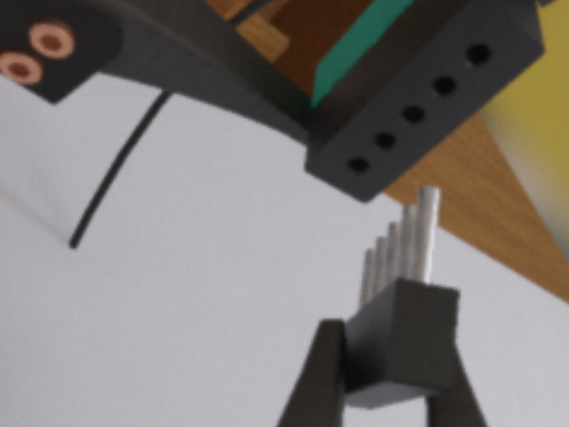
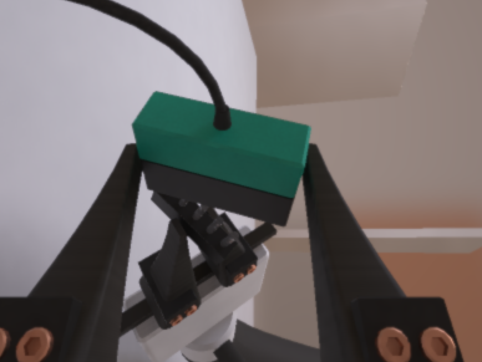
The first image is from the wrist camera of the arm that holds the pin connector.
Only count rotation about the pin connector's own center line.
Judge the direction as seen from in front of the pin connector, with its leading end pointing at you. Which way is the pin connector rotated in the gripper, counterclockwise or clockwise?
Counterclockwise
